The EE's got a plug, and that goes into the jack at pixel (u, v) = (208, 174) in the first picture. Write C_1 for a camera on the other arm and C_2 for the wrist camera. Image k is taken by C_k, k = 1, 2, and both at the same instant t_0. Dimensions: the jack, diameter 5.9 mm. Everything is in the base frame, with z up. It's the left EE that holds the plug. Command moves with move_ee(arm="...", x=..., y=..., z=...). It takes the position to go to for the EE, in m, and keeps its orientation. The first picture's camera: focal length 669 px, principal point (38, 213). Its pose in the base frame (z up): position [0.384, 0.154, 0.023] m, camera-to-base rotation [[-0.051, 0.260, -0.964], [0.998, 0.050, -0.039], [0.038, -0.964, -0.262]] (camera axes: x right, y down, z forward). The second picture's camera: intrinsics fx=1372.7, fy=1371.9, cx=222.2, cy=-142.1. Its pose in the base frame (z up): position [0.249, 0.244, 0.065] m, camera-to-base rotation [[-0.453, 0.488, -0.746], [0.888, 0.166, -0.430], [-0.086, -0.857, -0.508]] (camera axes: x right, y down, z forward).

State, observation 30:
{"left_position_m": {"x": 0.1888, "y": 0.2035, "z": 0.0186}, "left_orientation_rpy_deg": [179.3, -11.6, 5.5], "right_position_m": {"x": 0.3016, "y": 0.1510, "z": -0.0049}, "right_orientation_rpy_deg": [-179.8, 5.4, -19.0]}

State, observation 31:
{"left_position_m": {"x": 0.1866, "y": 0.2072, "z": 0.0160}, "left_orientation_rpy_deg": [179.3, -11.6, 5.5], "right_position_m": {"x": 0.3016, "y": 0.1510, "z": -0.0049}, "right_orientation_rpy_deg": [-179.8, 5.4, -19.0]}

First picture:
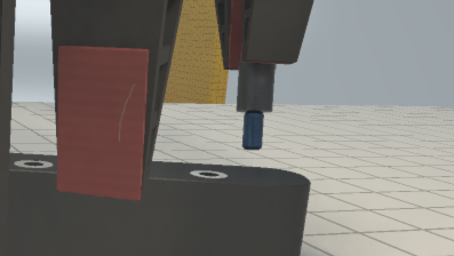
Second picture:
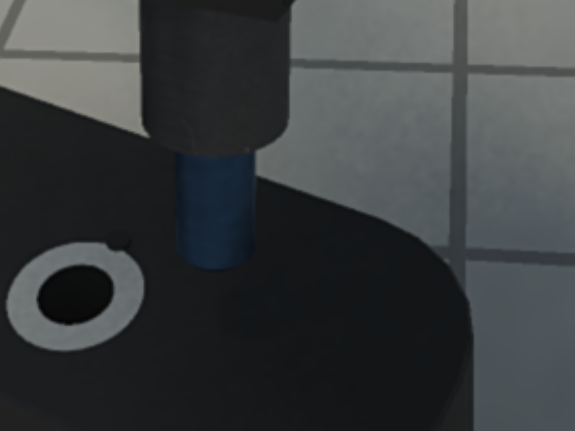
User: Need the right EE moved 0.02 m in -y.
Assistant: move_ee(arm="right", x=0.3016, y=0.1310, z=-0.0049)
